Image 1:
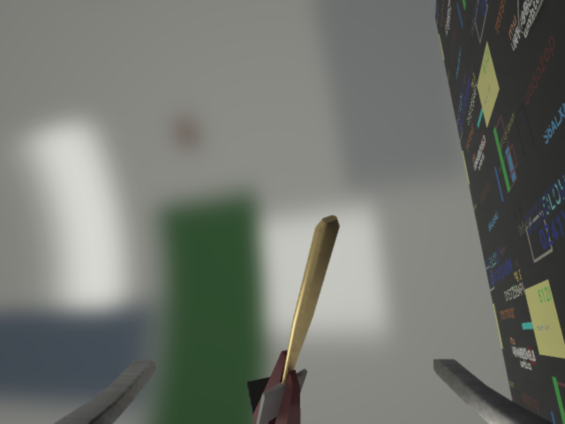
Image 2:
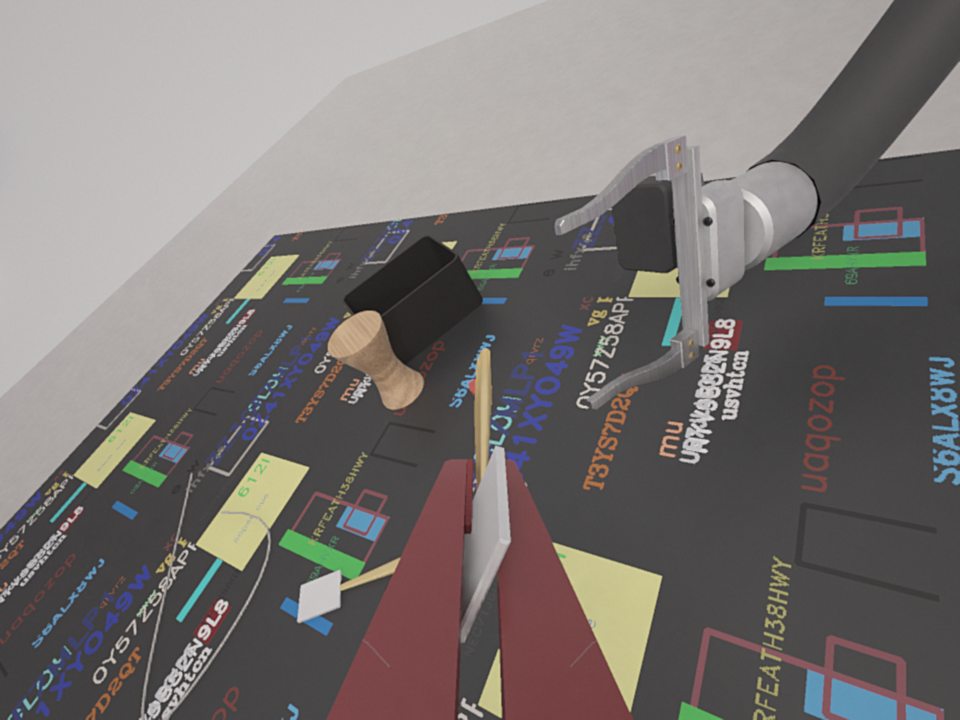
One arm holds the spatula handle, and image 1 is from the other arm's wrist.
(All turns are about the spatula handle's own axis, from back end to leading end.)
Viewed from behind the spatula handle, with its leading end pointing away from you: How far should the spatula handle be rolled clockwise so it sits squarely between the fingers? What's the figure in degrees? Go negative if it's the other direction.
-20
